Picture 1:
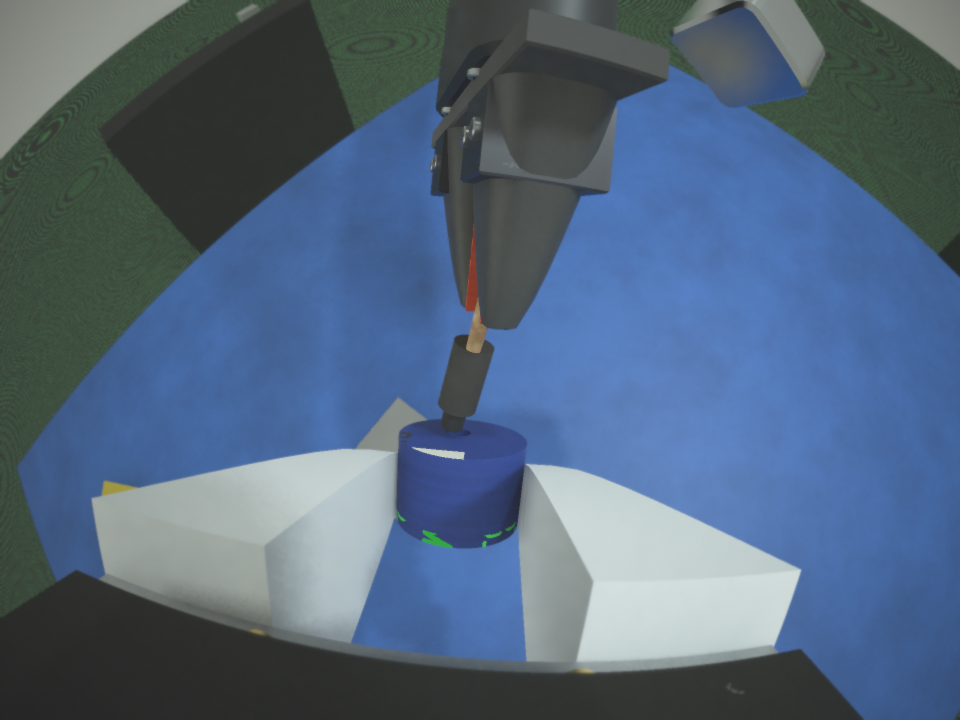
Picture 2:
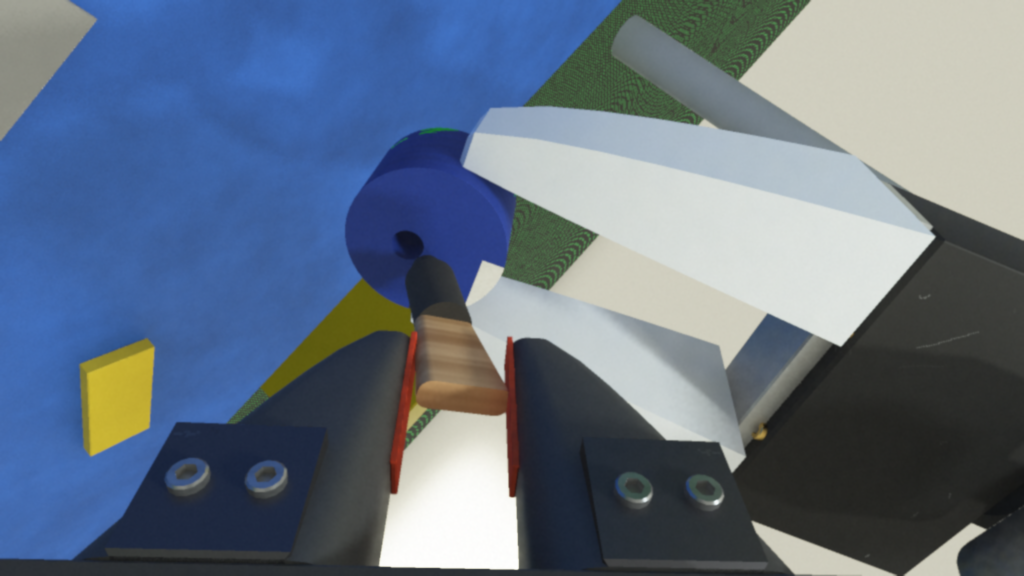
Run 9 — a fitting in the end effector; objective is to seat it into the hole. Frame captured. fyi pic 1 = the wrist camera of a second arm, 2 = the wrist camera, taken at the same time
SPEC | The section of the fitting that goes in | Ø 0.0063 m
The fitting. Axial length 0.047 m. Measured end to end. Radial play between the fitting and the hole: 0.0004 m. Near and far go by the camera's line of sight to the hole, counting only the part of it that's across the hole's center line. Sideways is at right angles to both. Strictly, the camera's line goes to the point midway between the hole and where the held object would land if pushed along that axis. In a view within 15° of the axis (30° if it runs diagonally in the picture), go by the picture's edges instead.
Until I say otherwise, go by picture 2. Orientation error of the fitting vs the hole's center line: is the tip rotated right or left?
left
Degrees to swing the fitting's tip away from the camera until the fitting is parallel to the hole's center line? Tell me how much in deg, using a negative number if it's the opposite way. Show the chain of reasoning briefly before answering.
Tip at (426, 267)
30 mm back along its center line: (447, 340)
If it were straight, that would be at (392, 354)
The difference has a component of 27.1 px towards the camera
At about 4.42 px/mm, that's 27.1 / 4.42 = 6.1 mm
Its rear end leans asin(6.1 / 30) = 12° that way, so its tip points away from the camera
=> -12
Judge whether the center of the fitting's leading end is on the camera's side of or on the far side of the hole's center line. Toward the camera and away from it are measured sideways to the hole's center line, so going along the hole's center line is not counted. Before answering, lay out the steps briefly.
Picture 2: tip at (426, 267), hole at (407, 245)
Picture 1: tip at (451, 426), hole at (458, 432)
Let g be the gap along the axis, d the offset away from picture 2's camera, and s the offset to the right in picture 2
s ≈ 5.6 mm
In picture 2 it looks 2.7 mm out along the axis: 0.53 g + 0.85 d - 0.03 s = 2.7
In picture 1 it looks 1.5 mm out along the axis: 0.95 g + 0.04 d - 0.3 s = 1.5
Solving: g = 3.3 mm, d = 1.3 mm
=> far side
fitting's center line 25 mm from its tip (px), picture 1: (474, 344)
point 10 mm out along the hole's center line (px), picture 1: (460, 398)
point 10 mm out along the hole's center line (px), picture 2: (396, 268)
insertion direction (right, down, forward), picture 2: [0.08, -0.54, 0.84]
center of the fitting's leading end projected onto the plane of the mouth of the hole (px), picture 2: (429, 260)
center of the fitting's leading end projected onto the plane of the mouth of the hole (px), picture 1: (450, 437)
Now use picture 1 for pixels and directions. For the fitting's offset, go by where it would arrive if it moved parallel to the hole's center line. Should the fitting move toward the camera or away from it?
away
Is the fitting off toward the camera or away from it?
toward
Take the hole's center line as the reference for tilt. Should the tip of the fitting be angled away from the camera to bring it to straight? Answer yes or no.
no
